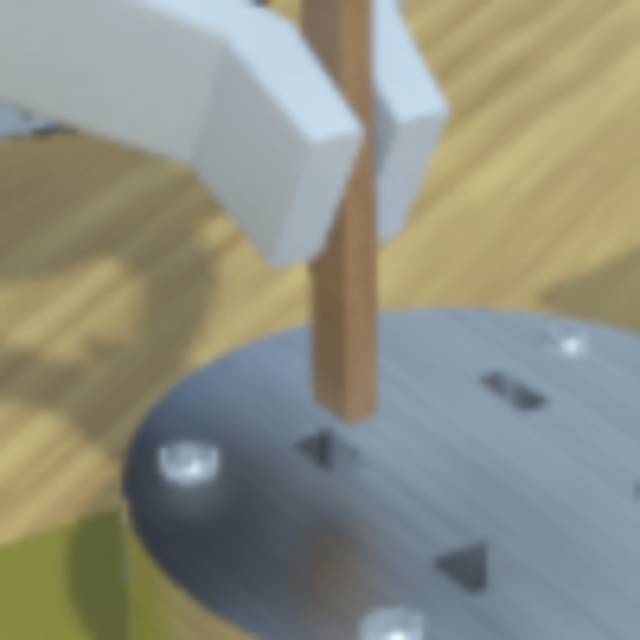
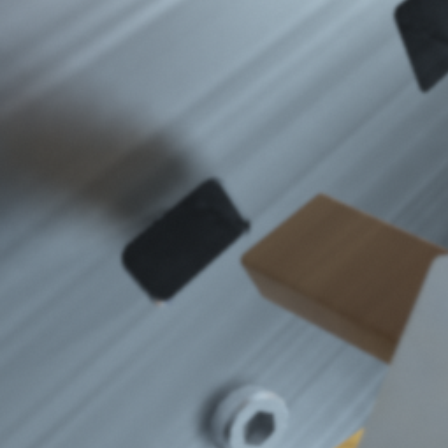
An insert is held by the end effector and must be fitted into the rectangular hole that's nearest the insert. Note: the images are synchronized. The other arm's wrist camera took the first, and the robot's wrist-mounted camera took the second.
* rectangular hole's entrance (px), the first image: [329, 451]
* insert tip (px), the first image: [344, 410]
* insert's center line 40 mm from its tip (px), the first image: [338, 66]
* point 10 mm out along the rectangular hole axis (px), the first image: [330, 375]
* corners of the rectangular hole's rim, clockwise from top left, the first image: [288, 440], [326, 427], [370, 462], [332, 474]
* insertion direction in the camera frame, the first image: [-0.06, 0.75, 0.66]
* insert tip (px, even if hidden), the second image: [290, 243]
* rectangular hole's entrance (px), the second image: [190, 242]
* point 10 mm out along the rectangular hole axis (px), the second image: [285, 284]
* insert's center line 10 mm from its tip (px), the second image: [388, 292]
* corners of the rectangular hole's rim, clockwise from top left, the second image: [118, 256], [216, 174], [252, 230], [163, 309]
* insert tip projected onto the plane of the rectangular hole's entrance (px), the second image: [223, 215]
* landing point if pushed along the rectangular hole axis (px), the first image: [343, 463]
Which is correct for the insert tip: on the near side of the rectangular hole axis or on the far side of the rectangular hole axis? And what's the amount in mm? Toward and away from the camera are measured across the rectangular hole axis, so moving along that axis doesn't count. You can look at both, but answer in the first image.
near side, 2.8 mm
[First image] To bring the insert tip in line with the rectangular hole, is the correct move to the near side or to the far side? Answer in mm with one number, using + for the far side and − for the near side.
2.8
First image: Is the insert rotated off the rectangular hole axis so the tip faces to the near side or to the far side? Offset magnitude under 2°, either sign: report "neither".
near side
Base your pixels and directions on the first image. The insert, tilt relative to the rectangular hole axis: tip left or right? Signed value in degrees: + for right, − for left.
2
